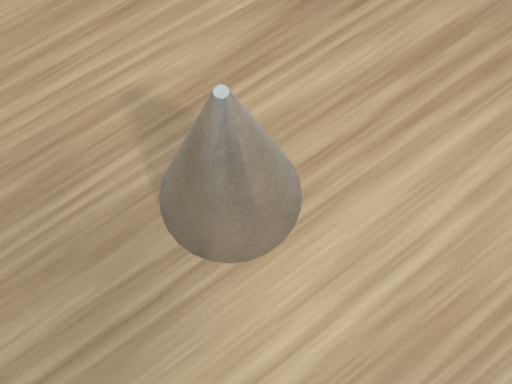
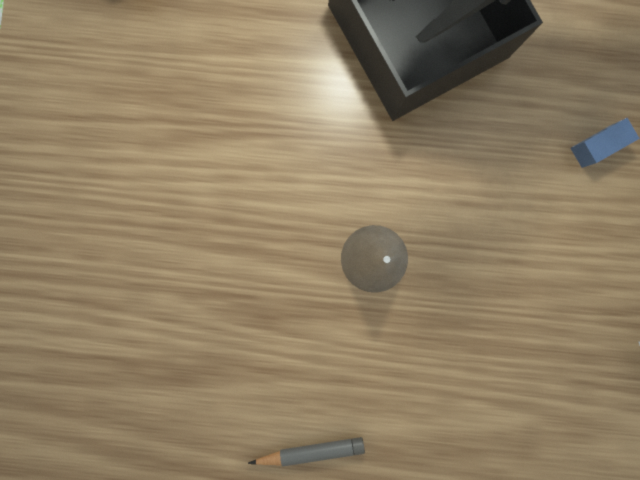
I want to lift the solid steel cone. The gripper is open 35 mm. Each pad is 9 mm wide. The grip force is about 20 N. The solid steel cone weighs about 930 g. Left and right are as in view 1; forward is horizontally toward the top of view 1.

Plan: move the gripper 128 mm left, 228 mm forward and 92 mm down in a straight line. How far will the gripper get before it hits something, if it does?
About 177 mm
